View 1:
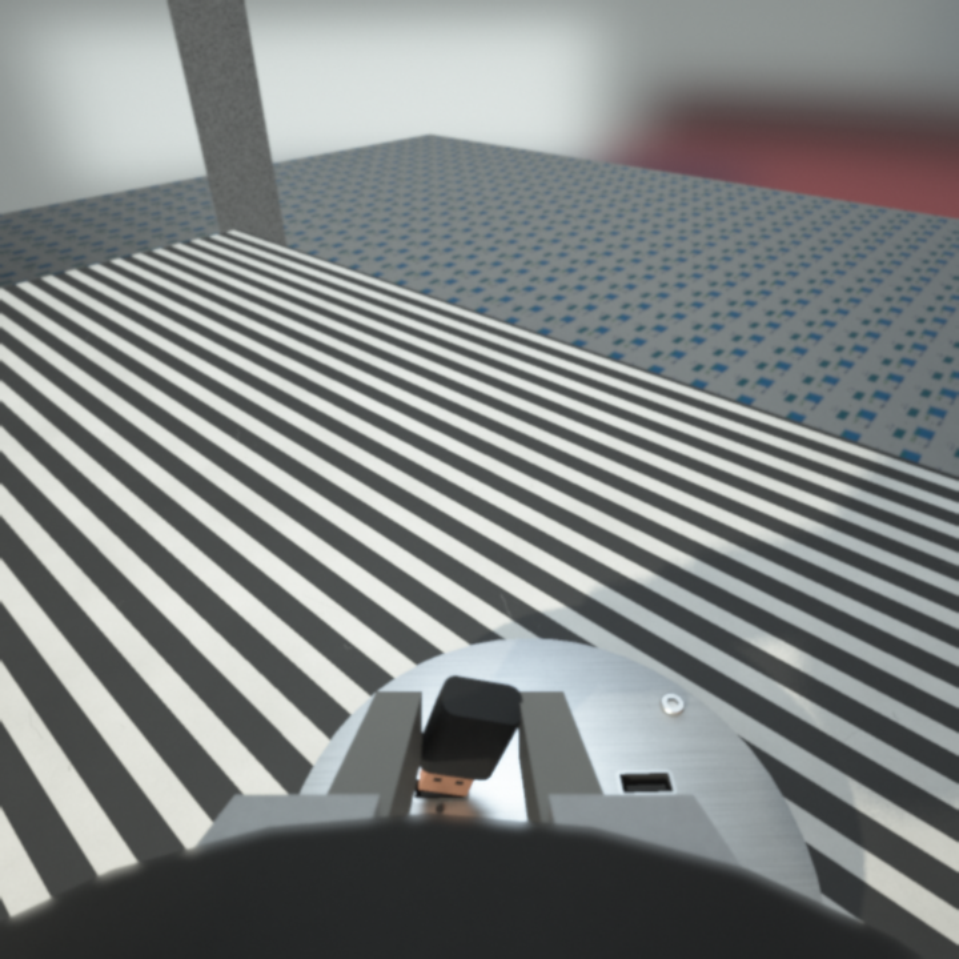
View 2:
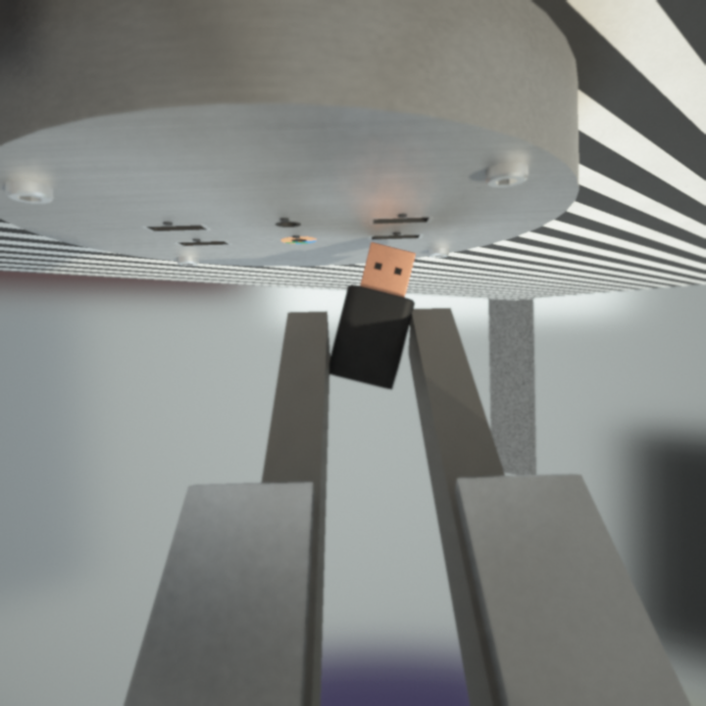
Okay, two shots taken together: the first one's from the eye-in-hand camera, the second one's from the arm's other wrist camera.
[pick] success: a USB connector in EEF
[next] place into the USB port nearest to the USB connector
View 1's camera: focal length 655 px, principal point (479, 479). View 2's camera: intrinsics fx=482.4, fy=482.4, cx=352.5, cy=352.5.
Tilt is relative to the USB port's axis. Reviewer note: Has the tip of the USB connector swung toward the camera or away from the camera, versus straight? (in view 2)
The tip has swung 2° away from the camera.

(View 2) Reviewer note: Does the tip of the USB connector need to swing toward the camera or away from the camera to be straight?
The tip needs to swing 2° toward the camera.

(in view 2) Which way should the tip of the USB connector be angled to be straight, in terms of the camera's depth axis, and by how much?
Toward the camera, 2°

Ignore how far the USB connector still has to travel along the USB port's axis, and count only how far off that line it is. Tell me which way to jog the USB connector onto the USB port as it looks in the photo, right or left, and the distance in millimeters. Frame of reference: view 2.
Right, 1 millimeter

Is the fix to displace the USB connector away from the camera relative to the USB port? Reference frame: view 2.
Yes

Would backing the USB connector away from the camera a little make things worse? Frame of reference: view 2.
No

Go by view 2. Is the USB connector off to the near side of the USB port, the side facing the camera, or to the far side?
near

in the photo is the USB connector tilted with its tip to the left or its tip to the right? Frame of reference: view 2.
right

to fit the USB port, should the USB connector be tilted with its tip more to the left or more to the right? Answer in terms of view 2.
left
